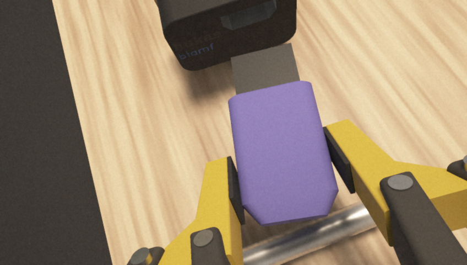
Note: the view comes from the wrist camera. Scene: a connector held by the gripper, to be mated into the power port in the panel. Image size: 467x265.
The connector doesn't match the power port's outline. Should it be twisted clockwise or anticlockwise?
clockwise

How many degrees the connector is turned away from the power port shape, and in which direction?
2° counterclockwise

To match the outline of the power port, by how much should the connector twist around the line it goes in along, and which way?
Clockwise, 2°.

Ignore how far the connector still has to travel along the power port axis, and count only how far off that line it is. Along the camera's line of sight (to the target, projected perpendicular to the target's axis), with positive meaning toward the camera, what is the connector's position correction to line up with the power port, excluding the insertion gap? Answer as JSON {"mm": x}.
{"mm": -1}

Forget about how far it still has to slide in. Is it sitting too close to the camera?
Yes

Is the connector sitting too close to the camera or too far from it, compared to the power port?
Too close

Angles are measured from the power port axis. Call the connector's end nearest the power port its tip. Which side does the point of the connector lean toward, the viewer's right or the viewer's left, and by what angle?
The viewer's right, 7°
